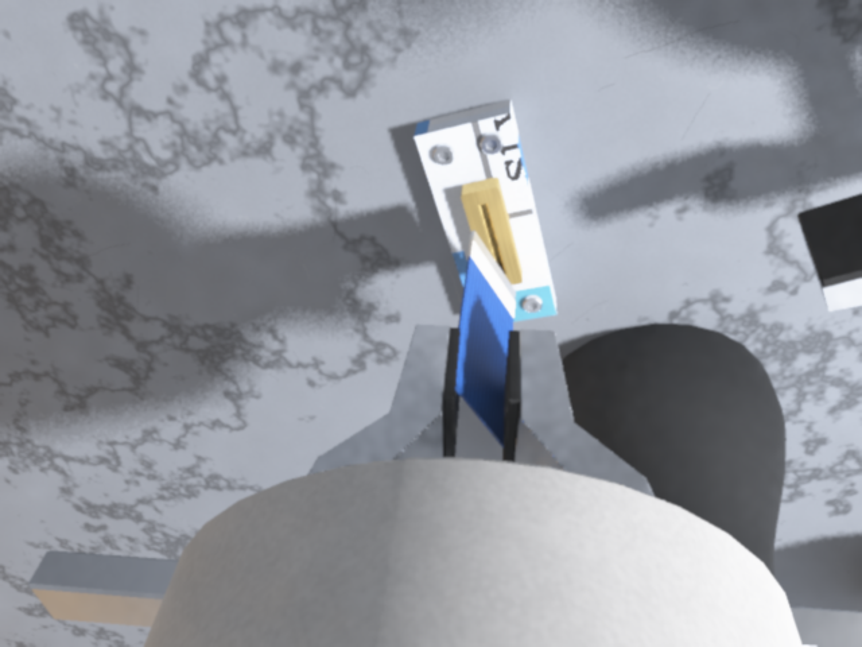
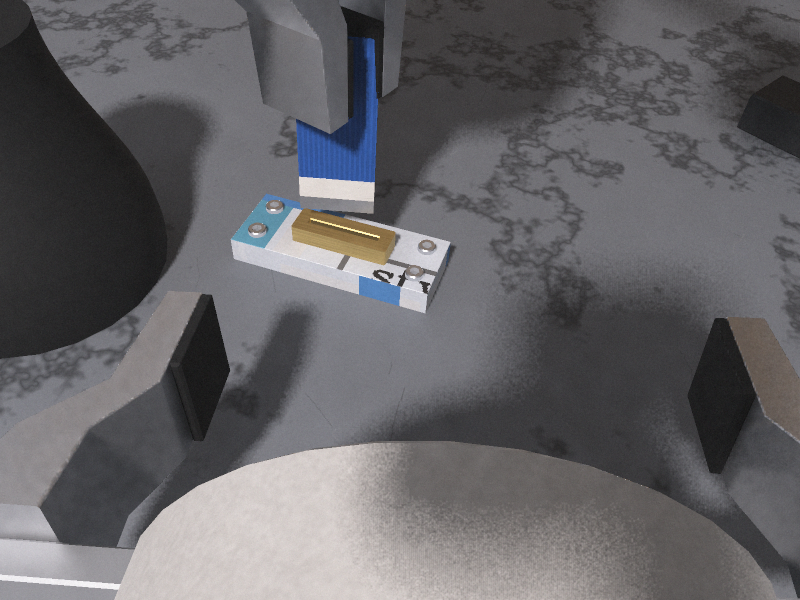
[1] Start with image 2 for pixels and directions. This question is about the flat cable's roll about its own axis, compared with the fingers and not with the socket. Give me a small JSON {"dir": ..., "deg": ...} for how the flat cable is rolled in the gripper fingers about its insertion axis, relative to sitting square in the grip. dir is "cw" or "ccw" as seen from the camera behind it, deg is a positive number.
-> {"dir": "ccw", "deg": 32}
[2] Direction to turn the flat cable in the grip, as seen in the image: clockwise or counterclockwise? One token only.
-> clockwise
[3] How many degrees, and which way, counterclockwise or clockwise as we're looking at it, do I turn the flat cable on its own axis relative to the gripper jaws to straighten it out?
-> 32 degrees clockwise
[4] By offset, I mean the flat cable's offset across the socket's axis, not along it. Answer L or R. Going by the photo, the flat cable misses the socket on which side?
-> L
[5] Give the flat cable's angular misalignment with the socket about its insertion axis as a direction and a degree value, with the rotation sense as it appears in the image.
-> anticlockwise 16 deg
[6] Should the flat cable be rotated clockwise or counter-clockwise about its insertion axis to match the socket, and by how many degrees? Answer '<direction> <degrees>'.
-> clockwise 16
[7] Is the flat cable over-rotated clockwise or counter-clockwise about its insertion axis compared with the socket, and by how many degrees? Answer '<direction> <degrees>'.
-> counter-clockwise 16
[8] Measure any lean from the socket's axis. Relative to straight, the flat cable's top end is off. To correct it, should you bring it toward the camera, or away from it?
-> toward
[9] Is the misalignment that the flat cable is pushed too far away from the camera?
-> Yes
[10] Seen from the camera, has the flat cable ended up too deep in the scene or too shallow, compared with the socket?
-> Too deep
